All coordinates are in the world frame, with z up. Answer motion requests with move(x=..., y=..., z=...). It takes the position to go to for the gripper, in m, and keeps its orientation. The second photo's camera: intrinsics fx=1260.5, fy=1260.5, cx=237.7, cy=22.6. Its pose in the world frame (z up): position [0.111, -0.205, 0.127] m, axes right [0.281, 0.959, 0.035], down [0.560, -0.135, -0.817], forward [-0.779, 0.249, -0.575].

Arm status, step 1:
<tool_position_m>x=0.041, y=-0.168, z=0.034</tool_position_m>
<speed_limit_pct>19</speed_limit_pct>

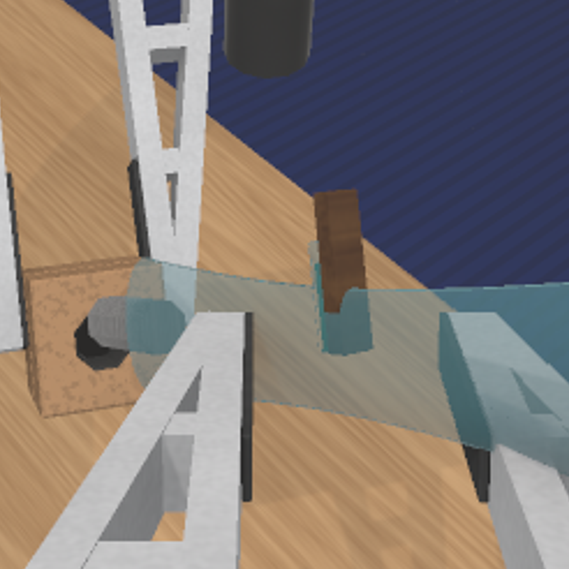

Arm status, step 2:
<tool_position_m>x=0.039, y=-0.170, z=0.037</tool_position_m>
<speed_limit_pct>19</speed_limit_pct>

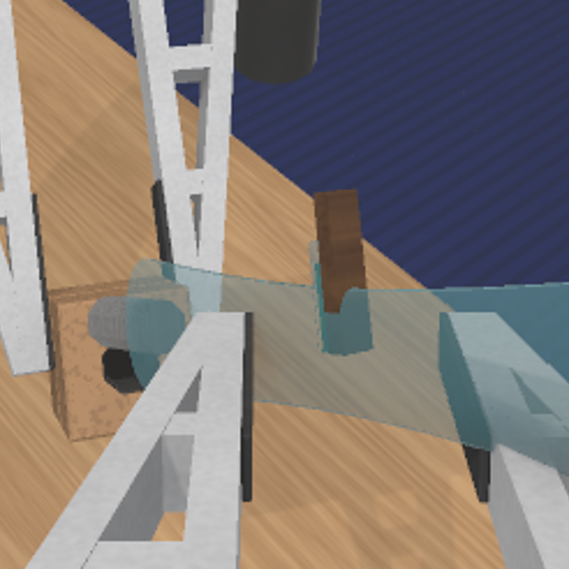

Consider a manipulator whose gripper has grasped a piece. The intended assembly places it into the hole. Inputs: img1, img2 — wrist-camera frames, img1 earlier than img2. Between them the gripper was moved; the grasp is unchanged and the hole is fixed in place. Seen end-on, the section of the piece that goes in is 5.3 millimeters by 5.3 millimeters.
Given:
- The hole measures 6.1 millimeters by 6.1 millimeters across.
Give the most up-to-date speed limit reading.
19%

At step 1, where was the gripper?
x=0.041, y=-0.168, z=0.034
